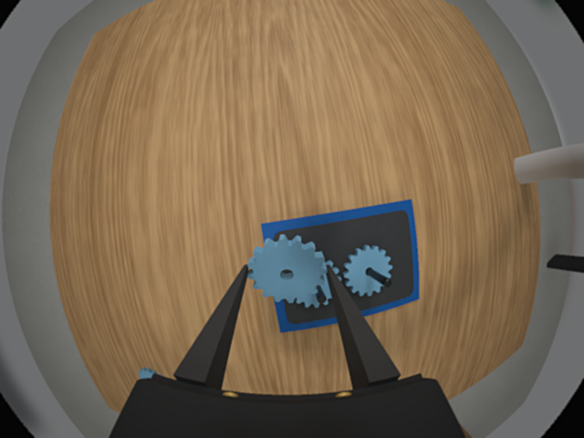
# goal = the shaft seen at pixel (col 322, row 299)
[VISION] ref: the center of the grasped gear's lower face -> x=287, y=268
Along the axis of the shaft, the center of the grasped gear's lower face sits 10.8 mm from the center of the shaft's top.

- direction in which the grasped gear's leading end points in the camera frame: [0.02, -0.34, 0.94]
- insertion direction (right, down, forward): [0.00, 0.05, 1.00]
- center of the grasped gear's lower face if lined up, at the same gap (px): x=324, y=304
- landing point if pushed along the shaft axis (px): x=287, y=265
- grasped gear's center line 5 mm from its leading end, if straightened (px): x=287, y=270

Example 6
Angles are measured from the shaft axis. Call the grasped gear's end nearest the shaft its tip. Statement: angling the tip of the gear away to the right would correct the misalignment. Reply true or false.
false

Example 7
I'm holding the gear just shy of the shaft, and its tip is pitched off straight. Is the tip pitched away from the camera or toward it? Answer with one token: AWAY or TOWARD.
TOWARD

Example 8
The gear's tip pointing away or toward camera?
toward

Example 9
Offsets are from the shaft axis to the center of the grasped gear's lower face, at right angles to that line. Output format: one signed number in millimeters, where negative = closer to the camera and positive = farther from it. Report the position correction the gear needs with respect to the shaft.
35.7
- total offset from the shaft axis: 40.4 mm
